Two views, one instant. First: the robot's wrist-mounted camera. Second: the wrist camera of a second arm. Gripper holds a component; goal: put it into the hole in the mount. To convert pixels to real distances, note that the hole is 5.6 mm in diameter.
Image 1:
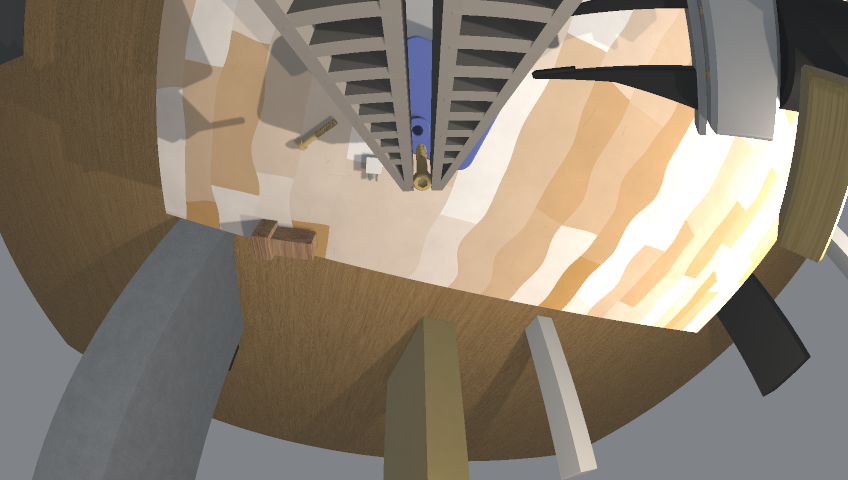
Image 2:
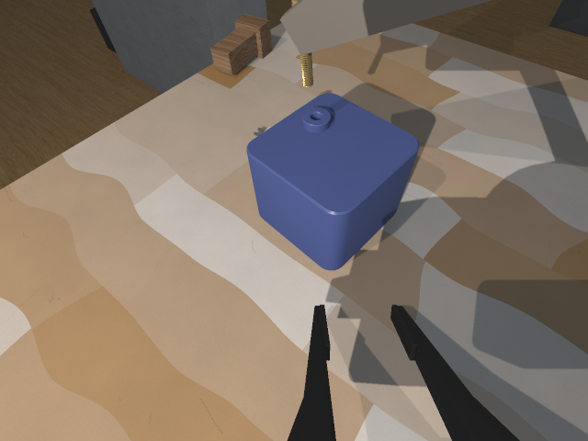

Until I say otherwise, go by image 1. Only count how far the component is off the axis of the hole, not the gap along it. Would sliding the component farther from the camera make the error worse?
Yes

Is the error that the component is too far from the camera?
Yes

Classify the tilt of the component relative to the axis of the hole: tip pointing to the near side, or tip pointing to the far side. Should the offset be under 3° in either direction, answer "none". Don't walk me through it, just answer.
near side

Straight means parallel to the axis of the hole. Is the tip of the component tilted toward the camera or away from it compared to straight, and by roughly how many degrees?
Toward the camera, 4°
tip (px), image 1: [421, 148]
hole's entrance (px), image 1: [417, 130]
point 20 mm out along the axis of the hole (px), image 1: [417, 143]
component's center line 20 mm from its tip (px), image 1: [421, 166]
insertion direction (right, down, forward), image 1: [-0.02, -0.61, 0.79]
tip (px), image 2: [308, 84]
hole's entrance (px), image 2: [316, 115]
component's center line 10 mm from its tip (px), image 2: [306, 62]
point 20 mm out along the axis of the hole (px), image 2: [317, 77]
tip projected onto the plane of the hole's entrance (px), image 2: [308, 116]
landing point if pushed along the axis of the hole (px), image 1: [420, 137]

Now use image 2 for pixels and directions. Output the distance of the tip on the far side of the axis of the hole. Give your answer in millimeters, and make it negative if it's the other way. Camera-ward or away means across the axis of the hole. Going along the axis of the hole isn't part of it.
-1
